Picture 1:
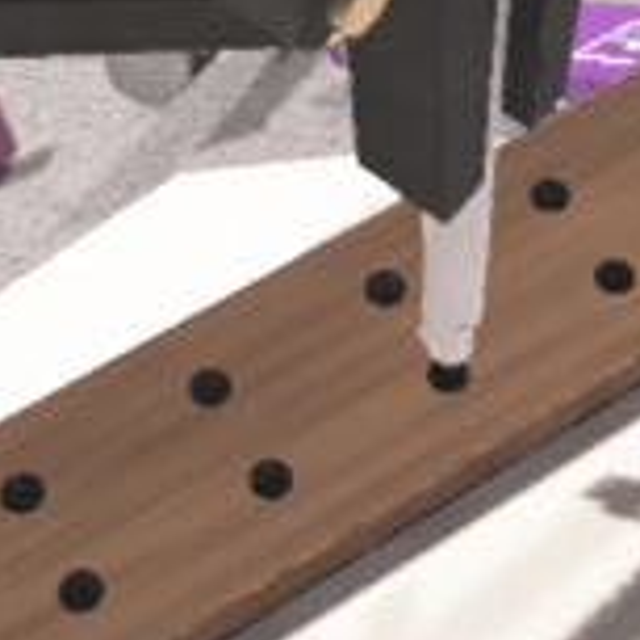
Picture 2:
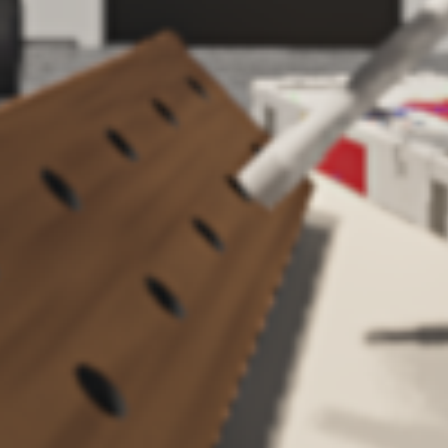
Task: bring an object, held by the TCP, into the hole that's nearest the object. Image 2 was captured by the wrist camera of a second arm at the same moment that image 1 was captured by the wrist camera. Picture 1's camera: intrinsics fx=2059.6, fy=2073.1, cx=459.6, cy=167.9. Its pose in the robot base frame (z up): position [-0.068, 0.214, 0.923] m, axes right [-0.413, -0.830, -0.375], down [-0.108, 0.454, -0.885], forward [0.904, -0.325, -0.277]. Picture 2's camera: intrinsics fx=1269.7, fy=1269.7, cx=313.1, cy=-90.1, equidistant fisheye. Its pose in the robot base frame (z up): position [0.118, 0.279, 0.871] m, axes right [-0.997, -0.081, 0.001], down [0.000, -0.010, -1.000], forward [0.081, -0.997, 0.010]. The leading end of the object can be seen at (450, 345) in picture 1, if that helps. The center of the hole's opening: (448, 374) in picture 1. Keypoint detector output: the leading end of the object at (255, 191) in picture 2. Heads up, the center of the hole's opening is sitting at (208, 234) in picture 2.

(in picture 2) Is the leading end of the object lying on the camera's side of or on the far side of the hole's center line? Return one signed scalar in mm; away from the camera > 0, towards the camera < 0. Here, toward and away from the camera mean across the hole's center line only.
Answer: 0

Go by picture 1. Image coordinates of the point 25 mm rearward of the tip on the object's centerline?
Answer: (457, 228)

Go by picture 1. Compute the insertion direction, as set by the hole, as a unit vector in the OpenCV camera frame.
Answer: [-0.03, 0.54, 0.84]

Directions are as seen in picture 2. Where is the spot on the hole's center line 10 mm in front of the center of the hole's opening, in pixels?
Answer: (276, 171)

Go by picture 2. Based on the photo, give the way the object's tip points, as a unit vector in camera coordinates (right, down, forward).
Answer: [-0.72, 0.70, 0.06]

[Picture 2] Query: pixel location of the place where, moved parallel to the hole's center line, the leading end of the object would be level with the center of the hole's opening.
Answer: (208, 234)

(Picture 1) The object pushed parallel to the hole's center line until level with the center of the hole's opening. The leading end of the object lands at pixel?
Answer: (448, 374)
